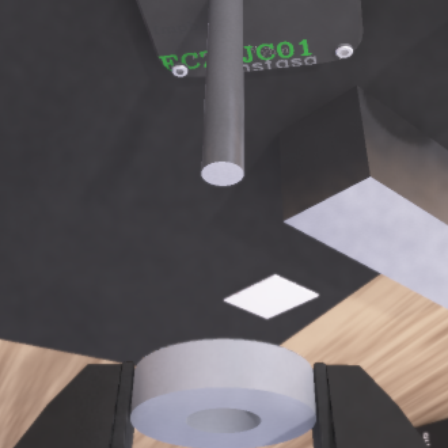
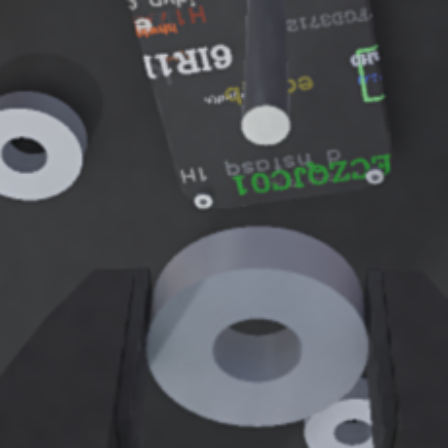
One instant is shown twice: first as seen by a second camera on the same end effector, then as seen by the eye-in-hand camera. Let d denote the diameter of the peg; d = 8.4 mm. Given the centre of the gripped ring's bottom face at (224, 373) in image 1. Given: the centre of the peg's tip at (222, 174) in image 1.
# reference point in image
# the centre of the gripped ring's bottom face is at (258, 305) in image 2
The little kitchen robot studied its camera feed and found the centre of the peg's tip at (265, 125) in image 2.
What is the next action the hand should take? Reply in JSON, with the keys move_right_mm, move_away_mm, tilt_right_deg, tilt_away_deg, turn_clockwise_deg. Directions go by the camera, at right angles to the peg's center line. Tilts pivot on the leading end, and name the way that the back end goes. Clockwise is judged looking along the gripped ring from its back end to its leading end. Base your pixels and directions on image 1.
{"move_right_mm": -0.9, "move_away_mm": -0.8, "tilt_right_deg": 0, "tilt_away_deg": 0, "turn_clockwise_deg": 0}
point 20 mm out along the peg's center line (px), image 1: (220, 268)
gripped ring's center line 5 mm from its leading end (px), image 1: (223, 407)
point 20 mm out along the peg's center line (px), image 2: (265, 211)
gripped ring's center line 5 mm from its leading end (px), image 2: (257, 337)
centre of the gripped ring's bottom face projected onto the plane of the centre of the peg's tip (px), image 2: (260, 122)
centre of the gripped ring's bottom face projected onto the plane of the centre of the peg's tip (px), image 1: (227, 176)
